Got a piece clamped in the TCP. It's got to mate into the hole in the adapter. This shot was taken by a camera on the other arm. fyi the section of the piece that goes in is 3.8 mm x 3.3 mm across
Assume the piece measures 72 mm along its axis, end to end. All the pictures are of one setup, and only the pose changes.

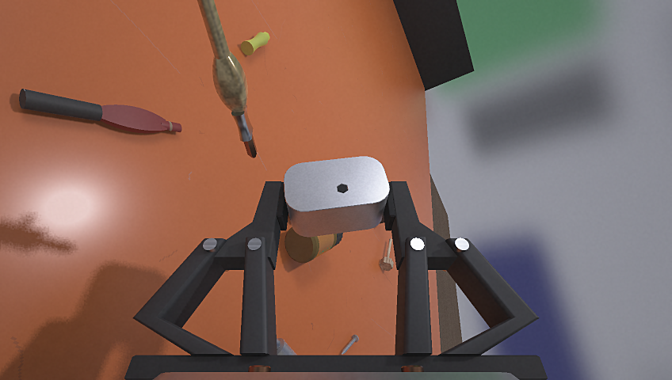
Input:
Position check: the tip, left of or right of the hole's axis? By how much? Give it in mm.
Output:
30.7 mm left

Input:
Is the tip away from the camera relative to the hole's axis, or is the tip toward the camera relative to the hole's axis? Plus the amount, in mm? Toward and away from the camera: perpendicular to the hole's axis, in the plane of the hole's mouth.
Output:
16.6 mm away

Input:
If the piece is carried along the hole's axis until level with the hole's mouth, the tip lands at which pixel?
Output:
(257, 167)

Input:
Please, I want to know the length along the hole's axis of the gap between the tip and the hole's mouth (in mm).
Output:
6.0

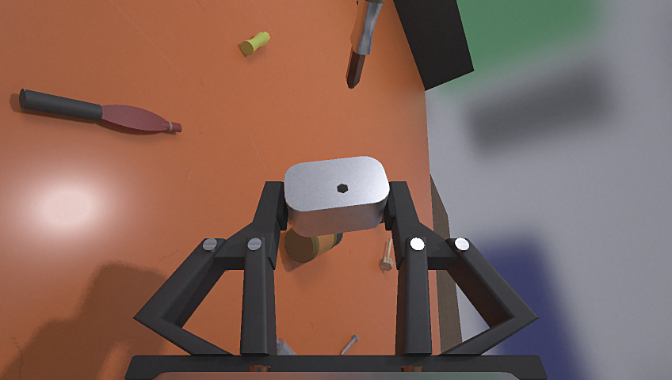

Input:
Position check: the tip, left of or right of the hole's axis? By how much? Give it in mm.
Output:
1.1 mm right

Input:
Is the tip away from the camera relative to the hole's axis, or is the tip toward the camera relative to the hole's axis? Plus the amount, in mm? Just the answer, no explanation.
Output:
2.7 mm away

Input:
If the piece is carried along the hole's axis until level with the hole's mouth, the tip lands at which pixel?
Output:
(345, 182)

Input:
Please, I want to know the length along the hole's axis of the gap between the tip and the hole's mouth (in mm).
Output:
41.6

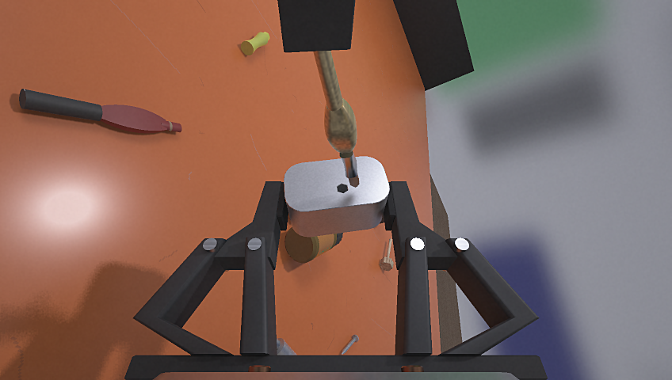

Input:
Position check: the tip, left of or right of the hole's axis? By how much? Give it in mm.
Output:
4.7 mm right

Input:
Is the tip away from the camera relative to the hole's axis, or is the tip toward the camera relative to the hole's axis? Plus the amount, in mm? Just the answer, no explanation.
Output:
0.8 mm toward

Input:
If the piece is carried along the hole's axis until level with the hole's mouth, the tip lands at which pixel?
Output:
(354, 190)

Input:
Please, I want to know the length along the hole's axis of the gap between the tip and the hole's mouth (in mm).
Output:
3.1

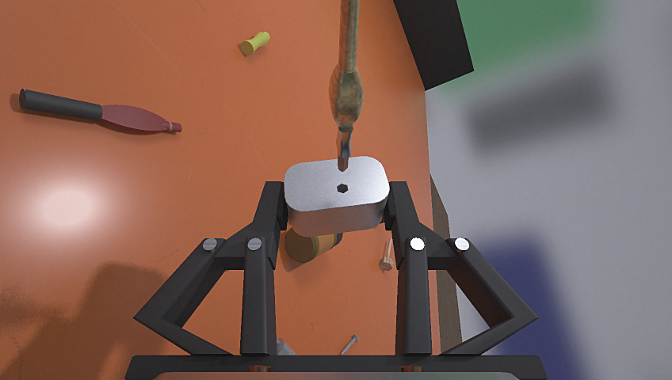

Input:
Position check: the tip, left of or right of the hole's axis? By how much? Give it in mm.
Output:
0.2 mm left

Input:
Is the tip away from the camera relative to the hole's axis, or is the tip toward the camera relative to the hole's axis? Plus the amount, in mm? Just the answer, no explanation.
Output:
0.0 mm

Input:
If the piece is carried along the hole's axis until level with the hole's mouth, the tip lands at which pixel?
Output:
(341, 188)

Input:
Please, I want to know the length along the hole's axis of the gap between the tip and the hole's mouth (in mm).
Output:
10.5

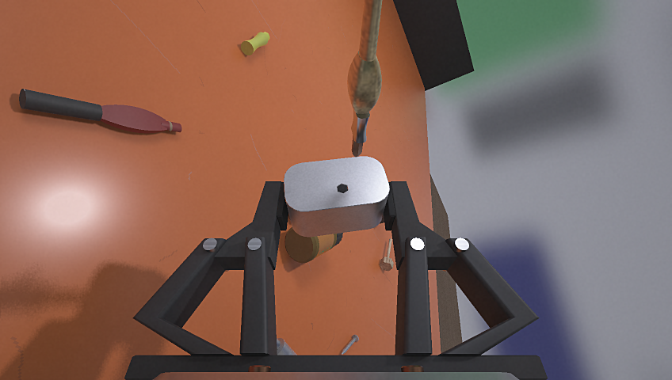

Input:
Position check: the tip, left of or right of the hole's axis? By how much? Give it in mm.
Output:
4.3 mm right

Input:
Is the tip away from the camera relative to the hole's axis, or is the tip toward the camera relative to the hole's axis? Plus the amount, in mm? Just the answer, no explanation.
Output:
7.6 mm away

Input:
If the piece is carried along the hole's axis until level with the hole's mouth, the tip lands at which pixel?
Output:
(354, 173)

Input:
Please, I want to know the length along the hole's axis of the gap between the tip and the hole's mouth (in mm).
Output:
10.0

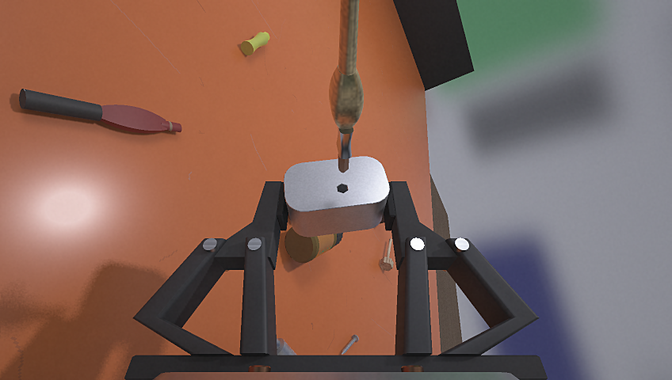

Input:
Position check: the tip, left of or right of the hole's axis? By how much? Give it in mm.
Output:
0.0 mm

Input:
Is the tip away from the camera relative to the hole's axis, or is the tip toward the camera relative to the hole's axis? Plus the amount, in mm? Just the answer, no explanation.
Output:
0.0 mm

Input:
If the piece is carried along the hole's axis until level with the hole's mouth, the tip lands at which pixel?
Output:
(342, 188)

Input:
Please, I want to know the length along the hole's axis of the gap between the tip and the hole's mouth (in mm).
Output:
9.9
